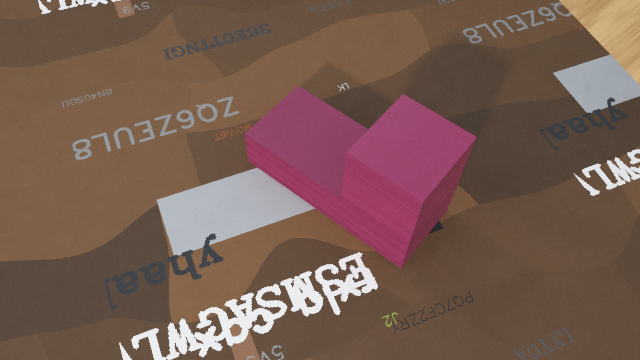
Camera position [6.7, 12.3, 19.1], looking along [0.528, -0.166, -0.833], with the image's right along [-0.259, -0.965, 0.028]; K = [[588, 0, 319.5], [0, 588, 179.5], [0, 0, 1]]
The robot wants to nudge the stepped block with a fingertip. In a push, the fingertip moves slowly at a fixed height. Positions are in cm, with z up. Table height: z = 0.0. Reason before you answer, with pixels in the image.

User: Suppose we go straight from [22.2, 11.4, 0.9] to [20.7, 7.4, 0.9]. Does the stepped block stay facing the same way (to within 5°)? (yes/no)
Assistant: Center of mass: [367, 171]
Path: [228, 113] to [334, 123]
Looking along the push, its line passes 2.7 cm left of the center of mass.
Pushing on the left turns it clockwise.
Answer: no
